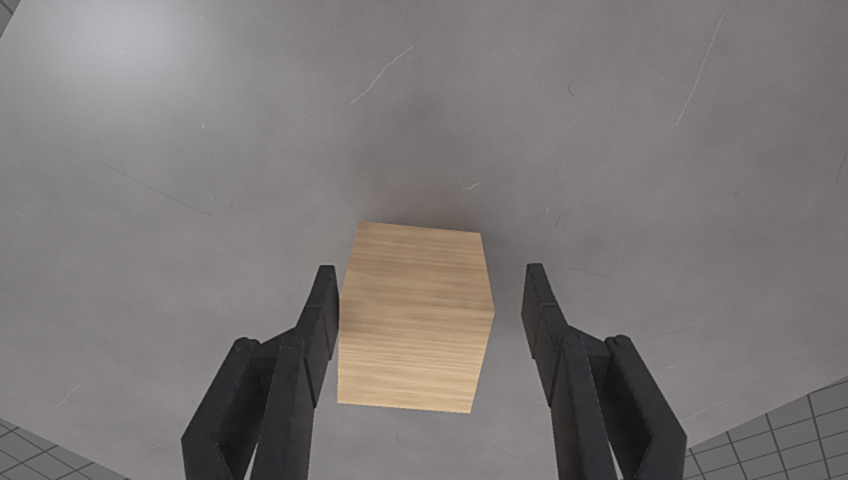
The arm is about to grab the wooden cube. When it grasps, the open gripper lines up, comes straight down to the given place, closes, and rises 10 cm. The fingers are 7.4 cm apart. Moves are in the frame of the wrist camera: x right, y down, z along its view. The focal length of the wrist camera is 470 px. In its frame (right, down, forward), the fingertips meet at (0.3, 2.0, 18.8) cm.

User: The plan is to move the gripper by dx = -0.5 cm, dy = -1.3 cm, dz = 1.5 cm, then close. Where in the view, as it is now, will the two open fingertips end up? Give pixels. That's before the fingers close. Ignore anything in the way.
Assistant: (334, 256) and (504, 255)

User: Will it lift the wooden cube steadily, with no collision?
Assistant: Yes.
